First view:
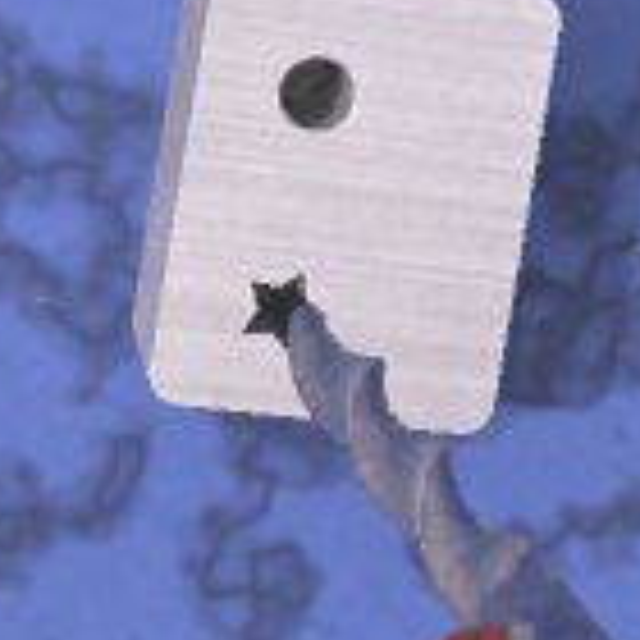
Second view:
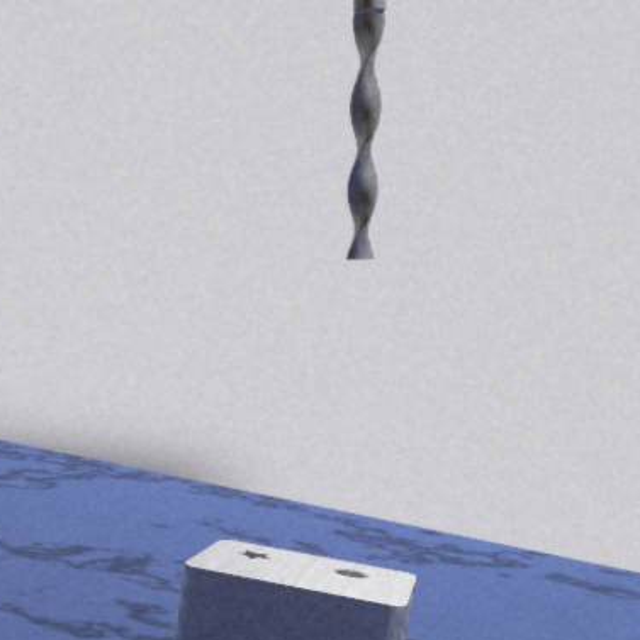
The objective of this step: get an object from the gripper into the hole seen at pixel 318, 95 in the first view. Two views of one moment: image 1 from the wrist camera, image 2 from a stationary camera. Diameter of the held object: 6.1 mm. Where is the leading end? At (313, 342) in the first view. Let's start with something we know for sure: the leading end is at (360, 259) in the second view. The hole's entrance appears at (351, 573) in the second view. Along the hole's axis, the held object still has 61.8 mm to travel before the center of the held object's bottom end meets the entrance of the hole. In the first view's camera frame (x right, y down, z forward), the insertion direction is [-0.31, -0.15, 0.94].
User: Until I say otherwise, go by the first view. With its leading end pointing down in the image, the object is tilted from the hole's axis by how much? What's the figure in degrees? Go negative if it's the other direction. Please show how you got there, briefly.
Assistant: Leading end at (313, 342)
30 mm back along its center line: (443, 513)
If it were straight, that would be at (379, 460)
The difference has a component of 61.3 px down in the image
At about 16.07 px/mm, that's 61.3 / 16.07 = 3.8 mm
Its tail end leans asin(3.8 / 30) = 7° that way, so its leading end points up in the image
So: -7

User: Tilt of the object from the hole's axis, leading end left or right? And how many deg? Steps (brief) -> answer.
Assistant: Leading end at (313, 342)
30 mm back along its center line: (443, 513)
If it were straight, that would be at (379, 460)
The difference has a component of 63.8 px right
At about 16.68 px/mm, that's 63.8 / 16.68 = 3.8 mm
Its tail end leans asin(3.8 / 30) = 7° that way, so its leading end points left
So: 7 degrees left

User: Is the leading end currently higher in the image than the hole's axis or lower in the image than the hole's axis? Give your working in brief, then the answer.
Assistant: Leading end at (313, 342), hole at (318, 95)
Gap along the axis ≈ 61.8 mm
Pushed straight in, it lands at (223, 182)
Its miss has a component of 81.5 px down in the image
Scale that way ≈ 10.96 px/mm
Offset = 81.5 / 10.96 = 7.4 mm
So: Lower
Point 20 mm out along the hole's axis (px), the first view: (350, 131)
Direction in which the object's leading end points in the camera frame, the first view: [-0.42, -0.27, 0.87]
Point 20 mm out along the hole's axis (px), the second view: (367, 475)
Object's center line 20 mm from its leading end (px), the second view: (364, 153)
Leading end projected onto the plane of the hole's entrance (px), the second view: (313, 559)

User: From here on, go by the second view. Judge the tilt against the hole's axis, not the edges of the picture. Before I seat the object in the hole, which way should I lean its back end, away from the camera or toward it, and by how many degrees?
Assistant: Away from the camera, by 8 degrees.

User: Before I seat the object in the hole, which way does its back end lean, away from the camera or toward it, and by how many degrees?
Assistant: Toward the camera, by 8 degrees.

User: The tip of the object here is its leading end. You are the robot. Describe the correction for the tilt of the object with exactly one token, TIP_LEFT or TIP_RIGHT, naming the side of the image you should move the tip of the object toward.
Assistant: TIP_LEFT

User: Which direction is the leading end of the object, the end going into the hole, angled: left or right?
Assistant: right
